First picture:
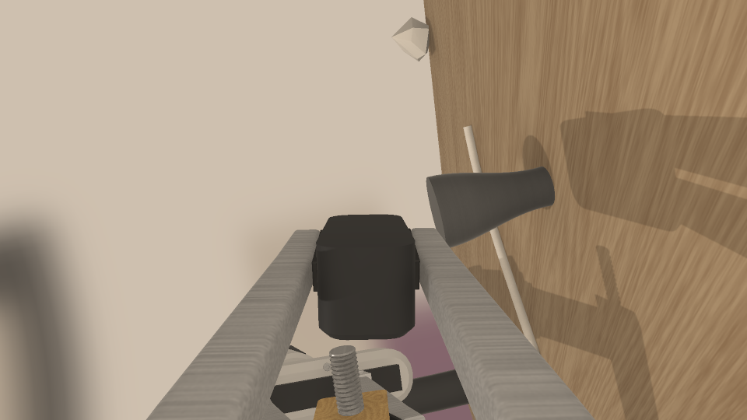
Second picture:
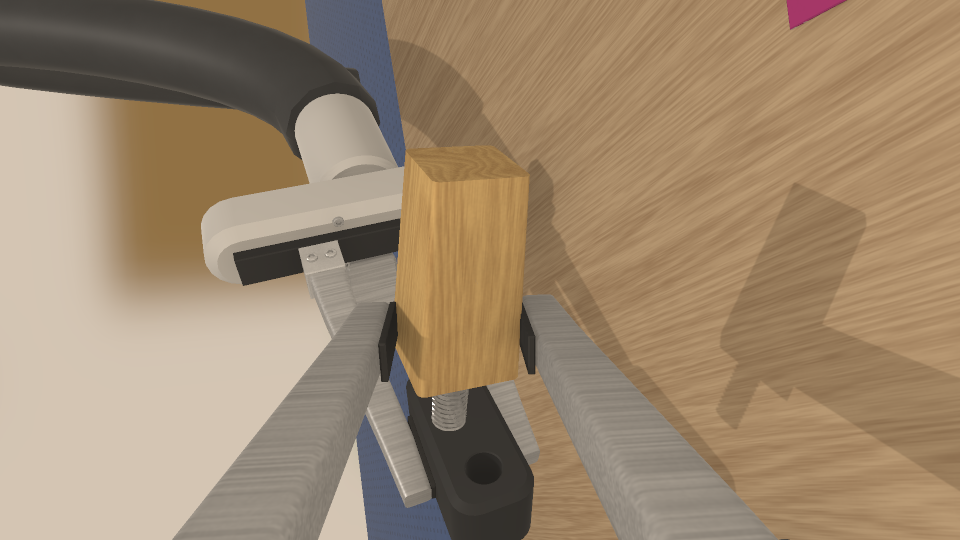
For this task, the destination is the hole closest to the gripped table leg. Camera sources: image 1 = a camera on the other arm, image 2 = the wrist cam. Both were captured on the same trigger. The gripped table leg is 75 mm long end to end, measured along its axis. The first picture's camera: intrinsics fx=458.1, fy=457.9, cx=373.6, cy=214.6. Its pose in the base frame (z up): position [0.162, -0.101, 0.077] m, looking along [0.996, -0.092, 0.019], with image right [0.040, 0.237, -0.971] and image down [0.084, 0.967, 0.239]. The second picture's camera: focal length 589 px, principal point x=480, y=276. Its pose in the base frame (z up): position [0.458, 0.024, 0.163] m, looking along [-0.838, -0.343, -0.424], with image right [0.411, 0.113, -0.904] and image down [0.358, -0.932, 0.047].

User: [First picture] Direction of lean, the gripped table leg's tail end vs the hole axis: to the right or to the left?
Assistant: Right
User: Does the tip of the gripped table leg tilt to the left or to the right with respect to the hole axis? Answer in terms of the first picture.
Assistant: Left
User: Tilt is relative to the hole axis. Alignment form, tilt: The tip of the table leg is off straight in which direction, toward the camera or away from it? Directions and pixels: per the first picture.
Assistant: The tip is off straight by 6° away from the camera.
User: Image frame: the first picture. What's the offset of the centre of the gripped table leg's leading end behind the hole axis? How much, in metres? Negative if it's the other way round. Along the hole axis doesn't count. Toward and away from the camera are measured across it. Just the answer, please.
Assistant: -0.0045
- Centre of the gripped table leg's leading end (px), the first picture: x=342, y=349
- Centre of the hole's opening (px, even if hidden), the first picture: x=365, y=288
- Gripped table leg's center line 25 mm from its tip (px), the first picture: x=352, y=417
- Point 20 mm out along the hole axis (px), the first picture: x=366, y=341
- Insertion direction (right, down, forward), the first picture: [-0.01, -0.99, -0.14]
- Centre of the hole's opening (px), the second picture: x=484, y=467
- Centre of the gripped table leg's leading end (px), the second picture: x=448, y=419
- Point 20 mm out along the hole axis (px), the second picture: x=483, y=425
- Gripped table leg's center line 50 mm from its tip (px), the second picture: x=459, y=263
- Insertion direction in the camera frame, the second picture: [0.01, 0.79, 0.61]
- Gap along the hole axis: 0.0209 m
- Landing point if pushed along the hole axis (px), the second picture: x=451, y=464
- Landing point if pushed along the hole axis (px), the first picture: x=340, y=293
